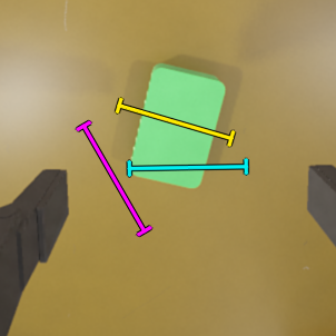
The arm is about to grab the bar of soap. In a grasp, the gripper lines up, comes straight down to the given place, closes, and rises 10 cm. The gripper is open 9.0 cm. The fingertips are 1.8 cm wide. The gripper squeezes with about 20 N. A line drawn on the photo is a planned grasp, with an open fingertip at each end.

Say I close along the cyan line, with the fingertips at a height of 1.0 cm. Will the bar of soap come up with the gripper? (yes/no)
yes
